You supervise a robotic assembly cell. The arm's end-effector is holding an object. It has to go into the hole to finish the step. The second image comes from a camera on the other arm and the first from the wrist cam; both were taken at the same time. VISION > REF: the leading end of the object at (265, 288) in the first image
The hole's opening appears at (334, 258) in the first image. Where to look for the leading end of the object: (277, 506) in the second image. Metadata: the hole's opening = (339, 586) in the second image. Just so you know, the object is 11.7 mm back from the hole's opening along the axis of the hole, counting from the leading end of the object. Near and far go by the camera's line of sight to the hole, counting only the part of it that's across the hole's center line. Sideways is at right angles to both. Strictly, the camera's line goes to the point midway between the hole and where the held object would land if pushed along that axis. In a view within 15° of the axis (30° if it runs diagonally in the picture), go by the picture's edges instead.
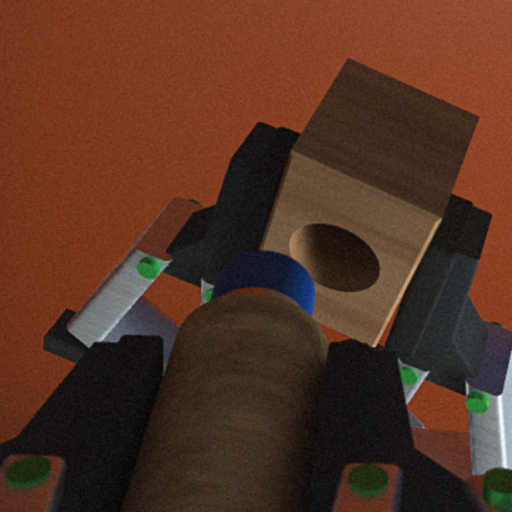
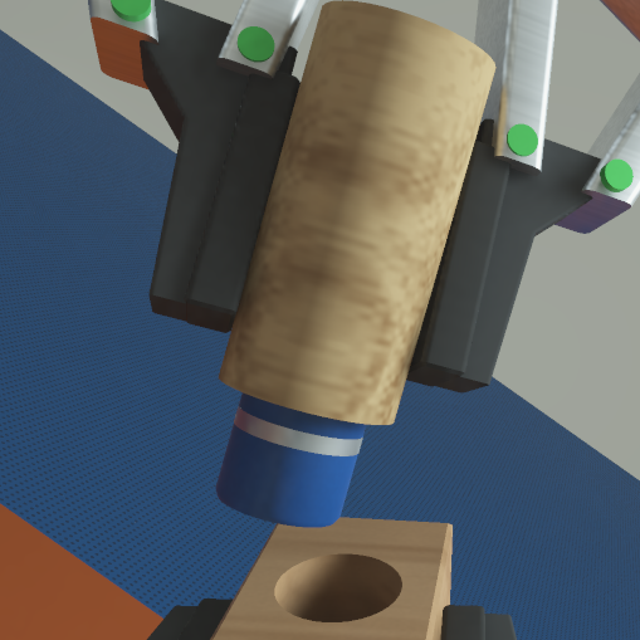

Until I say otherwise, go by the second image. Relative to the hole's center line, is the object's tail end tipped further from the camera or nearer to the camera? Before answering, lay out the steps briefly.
If it were straight, the object would be seen about 63° from end-on
It's seen about 75° from end-on
Its tail end leans 75 - 63 = 12° further from the camera, so its tip points nearer to the camera
Final answer: Further

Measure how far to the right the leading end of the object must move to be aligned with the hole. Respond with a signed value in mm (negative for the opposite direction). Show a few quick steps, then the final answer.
Tip at (277, 506), hole at (339, 586)
Gap along the axis ≈ 11.7 mm
Pushed straight in, it lands at (279, 582)
Its miss has a component of 59.4 px to the left
Scale that way ≈ 7.4 px/mm
Offset = 59.4 / 7.4 = 8.0 mm
Final answer: 8.0

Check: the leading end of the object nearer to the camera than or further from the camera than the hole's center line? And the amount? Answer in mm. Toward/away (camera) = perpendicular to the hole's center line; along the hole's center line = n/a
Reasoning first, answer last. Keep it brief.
The second image: tip at (277, 506), hole at (339, 586)
The first image: tip at (265, 288), hole at (334, 258)
Let g be the gap along the axis, d the offset away from the second image's camera, and s the offset to the right in the second image
s ≈ -8.0 mm
In the second image it looks 10.9 mm out along the axis: 0.85 g + 0.53 d + 0.02 s = 10.9
In the first image it looks 9.4 mm out along the axis: 0.79 g - 0.59 d - 0.17 s = 9.4
Solving: g = 11.7 mm, d = 2.1 mm
Final answer: 2.1 mm further
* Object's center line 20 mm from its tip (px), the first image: (247, 376)
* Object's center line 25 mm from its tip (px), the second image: (328, 328)
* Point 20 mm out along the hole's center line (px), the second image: (338, 453)
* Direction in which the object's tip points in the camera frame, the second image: [-0.28, 0.96, 0.04]
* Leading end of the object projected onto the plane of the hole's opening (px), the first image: (292, 239)
